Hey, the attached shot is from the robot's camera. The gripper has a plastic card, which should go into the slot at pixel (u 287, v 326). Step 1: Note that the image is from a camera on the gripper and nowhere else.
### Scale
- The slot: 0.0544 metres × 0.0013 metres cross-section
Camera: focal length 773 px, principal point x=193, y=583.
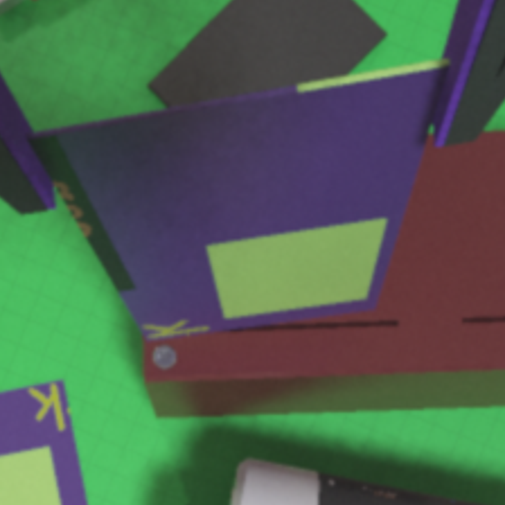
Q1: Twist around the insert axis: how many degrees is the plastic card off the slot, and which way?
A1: 4.0°, counterclockwise
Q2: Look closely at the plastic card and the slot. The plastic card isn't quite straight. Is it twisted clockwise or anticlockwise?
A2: anticlockwise
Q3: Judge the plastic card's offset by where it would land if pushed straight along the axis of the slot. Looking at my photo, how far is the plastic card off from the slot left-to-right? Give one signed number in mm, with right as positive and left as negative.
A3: -6.8 mm
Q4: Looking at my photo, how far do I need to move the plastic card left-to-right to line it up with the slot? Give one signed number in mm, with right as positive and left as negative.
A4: +6.8 mm
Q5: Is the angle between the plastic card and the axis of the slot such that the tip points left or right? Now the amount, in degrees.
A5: 6.0° right
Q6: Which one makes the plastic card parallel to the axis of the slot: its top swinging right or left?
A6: Right
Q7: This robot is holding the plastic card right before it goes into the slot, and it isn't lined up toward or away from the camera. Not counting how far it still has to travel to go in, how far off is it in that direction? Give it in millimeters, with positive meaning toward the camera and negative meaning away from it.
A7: +3.9 mm
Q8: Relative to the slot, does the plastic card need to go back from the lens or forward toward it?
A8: Back from the lens, 3.9 mm.
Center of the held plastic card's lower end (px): x=258, y=324
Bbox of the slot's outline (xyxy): [181, 319, 393, 332]
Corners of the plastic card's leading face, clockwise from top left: x=152, y=337, x=368, y=306, x=368, y=310, x=153, y=340
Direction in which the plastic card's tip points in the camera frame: [0.13, 0.00, 0.99]
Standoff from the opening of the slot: 8.1 mm
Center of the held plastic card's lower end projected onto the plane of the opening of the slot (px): x=256, y=334
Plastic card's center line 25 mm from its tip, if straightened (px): x=266, y=284
